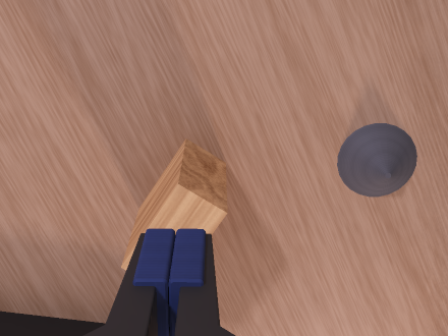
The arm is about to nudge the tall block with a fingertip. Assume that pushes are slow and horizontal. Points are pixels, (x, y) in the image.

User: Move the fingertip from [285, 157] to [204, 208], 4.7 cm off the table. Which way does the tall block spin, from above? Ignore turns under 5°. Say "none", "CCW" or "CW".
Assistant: none
